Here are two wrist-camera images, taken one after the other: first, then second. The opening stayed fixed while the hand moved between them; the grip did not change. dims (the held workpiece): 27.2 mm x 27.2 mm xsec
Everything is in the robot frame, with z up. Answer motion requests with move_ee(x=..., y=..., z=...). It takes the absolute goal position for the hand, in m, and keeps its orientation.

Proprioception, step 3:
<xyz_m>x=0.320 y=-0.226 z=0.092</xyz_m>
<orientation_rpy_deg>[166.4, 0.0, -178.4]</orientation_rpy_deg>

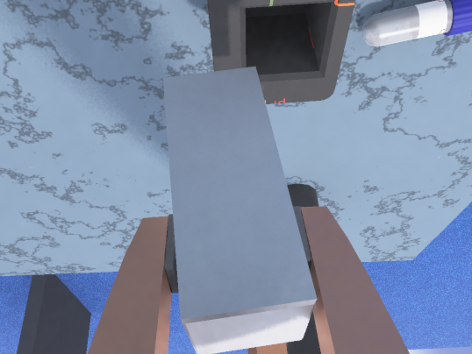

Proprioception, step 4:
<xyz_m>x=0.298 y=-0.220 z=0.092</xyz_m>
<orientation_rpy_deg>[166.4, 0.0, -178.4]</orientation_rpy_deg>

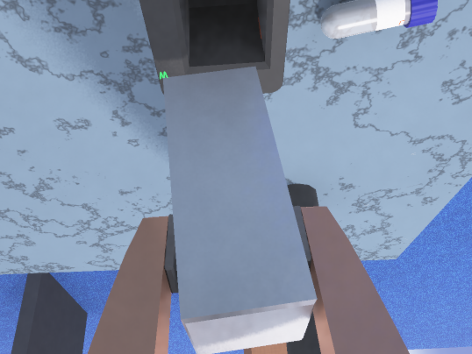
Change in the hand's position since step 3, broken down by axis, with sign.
x=-0.022 y=0.006 z=0.000

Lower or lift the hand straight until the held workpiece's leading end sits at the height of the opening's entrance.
move_ee(x=0.298, y=-0.220, z=0.058)
